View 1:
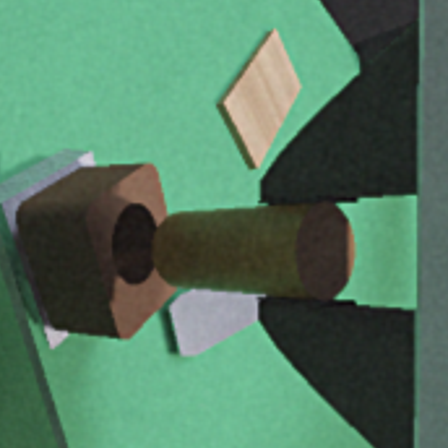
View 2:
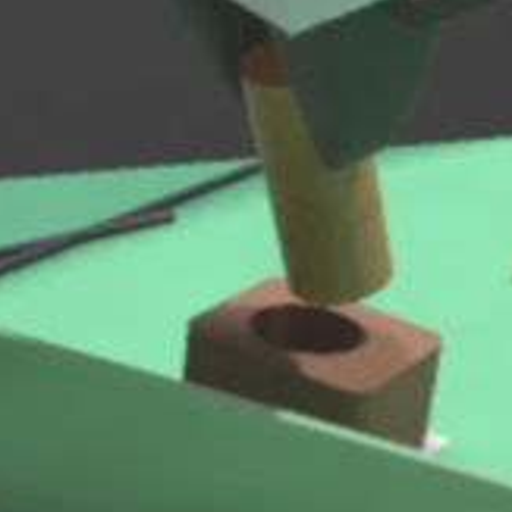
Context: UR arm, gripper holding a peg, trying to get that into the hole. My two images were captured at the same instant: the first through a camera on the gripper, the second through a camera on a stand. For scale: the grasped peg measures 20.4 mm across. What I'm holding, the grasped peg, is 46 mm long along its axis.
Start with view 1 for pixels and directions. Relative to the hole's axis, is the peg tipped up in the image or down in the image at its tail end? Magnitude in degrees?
Up, 1 deg
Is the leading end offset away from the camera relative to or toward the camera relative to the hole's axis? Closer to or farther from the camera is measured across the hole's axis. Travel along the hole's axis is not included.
Away
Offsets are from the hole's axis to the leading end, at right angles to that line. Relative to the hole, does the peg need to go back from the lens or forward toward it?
Forward toward the lens, 4.9 mm.
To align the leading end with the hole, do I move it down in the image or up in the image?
Up
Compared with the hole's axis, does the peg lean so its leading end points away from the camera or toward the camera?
Away
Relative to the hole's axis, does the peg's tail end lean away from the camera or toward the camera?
Toward
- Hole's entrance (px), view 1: (136, 244)
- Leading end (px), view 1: (182, 249)
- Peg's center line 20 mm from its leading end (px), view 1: (237, 250)
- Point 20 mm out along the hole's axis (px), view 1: (202, 246)
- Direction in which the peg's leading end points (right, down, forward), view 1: [-0.63, -0.01, 0.78]
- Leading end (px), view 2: (340, 275)
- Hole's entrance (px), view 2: (307, 328)
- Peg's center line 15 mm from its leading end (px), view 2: (327, 207)
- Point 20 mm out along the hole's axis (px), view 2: (321, 233)
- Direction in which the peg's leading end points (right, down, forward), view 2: [0.05, 0.77, 0.64]
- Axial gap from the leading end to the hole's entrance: 11.3 mm
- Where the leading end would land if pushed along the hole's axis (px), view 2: (333, 328)
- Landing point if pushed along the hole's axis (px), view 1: (146, 248)
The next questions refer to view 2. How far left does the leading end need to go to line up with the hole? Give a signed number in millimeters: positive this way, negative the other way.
4.7
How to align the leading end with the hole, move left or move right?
Left
